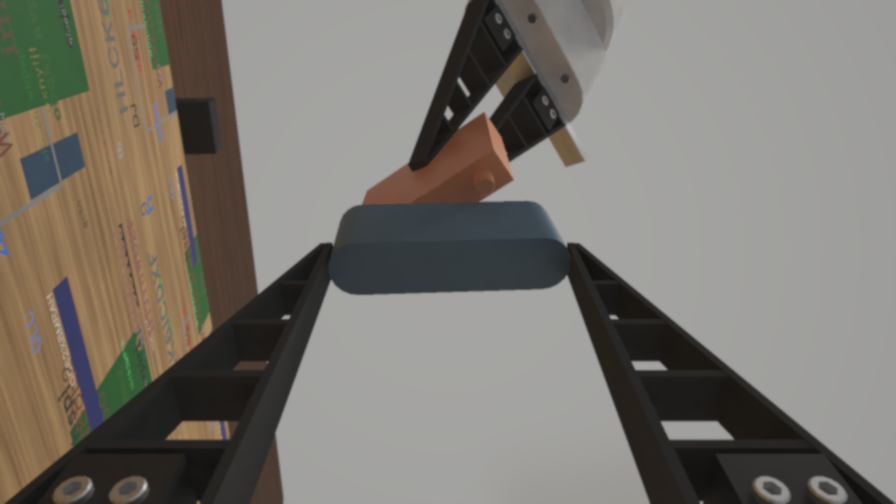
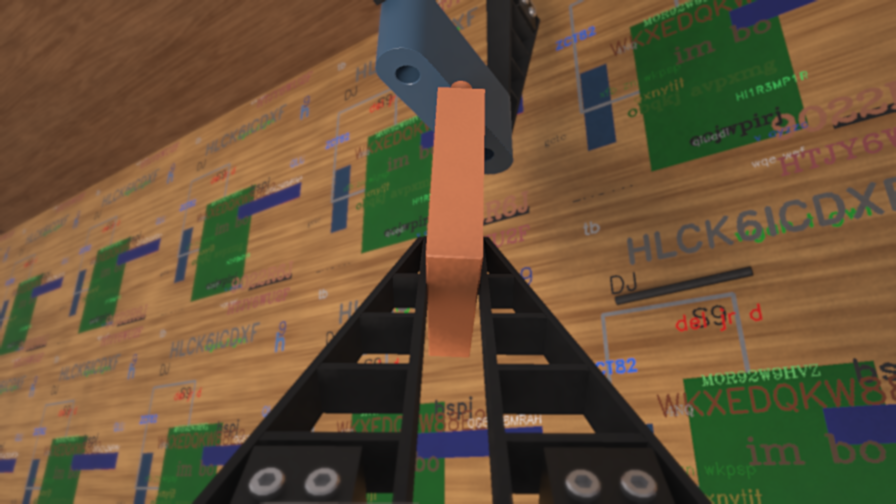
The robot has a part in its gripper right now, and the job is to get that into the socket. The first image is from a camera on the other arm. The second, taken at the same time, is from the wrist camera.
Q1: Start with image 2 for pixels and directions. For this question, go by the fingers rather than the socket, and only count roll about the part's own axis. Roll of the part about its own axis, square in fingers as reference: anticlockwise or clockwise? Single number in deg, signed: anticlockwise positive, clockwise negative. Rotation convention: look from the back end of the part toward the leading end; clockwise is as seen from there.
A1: -1

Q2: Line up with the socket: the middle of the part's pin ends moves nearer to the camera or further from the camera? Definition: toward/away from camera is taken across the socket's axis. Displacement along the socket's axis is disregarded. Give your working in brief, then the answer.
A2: Image 2: leading end at (458, 139), socket at (449, 118)
Image 1: leading end at (427, 223), socket at (448, 226)
Let g be the gap along the axis, d the offset away from image 2's camera, and s the offset to the right in image 2
s ≈ 3.2 mm
In image 2 it looks 6.8 mm out along the axis: 0.75 g + 0.66 d - 0.01 s = 6.8
In image 1 it looks -6.5 mm across the axis (right is positive): -0.9 d - 0.43 s = -6.5
Solving: g = 4.1 mm, d = 5.7 mm
Answer: nearer

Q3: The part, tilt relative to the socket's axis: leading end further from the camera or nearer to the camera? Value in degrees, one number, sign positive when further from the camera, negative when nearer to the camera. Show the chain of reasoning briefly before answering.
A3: Leading end at (458, 139)
50 mm back along its center line: (453, 271)
If it were straight, that would be at (458, 275)
The difference has a component of 4.2 px nearer to the camera
At about 1.56 px/mm, that's 4.2 / 1.56 = 2.7 mm
Its back end leans asin(2.7 / 50) = 3° that way, so its leading end points further from the camera
Answer: 3

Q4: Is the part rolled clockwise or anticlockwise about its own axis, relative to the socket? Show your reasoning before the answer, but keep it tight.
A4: Across its leading end, its midline runs from (449, 139) to (468, 140)
Matched to the socket, that would run from (450, 143) to (466, 136)
So it's rolled about 34° clockwise
Answer: clockwise

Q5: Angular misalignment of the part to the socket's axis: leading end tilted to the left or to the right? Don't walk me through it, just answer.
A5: right

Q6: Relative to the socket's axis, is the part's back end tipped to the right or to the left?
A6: left
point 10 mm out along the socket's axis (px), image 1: (446, 214)
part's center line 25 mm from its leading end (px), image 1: (430, 196)
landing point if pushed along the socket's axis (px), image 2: (458, 130)
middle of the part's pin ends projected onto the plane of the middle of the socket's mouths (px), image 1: (428, 228)
